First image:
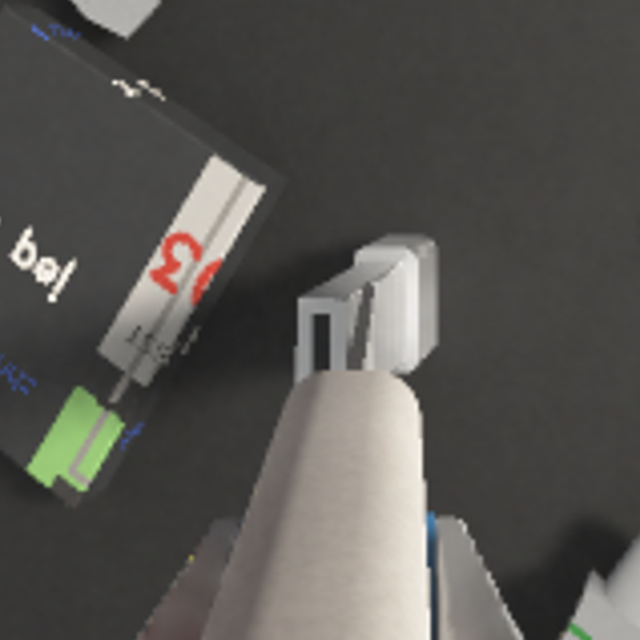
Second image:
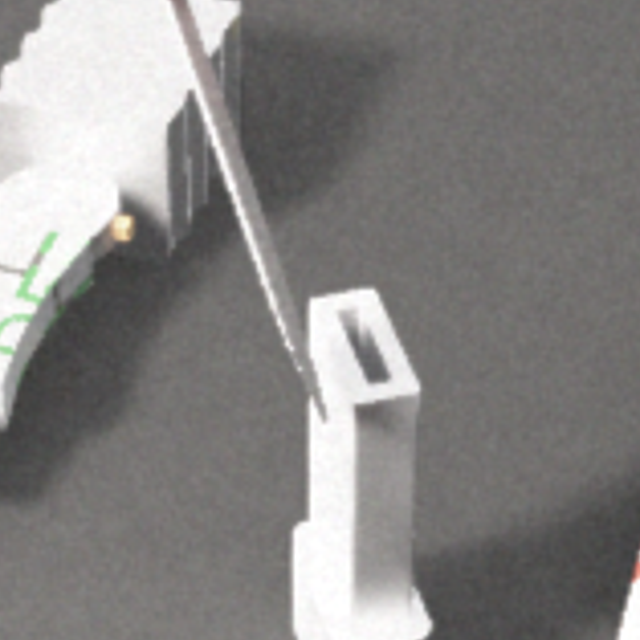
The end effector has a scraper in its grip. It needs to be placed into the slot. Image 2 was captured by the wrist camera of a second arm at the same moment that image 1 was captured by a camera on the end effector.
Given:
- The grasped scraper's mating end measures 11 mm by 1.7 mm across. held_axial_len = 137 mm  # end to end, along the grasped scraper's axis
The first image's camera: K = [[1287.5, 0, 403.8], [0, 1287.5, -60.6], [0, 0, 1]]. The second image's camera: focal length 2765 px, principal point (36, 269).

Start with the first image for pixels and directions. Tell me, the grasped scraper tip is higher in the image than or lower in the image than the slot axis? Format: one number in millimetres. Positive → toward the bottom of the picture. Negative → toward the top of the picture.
-5.4
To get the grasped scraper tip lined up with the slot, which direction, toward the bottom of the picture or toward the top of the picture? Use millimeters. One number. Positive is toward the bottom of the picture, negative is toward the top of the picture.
+5.4
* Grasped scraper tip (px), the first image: (369, 322)
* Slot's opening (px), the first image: (321, 358)
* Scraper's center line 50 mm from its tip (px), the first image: (356, 419)
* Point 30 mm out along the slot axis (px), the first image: (245, 414)
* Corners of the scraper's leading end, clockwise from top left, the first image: (366, 282), (372, 282), (372, 362), (366, 362)
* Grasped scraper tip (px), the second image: (310, 386)
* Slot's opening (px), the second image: (363, 344)
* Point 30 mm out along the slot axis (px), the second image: (367, 120)
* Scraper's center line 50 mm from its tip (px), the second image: (185, 27)
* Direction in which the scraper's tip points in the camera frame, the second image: [0.29, 0.68, 0.67]
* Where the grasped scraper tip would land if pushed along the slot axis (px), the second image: (310, 393)
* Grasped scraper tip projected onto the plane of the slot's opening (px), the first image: (371, 321)
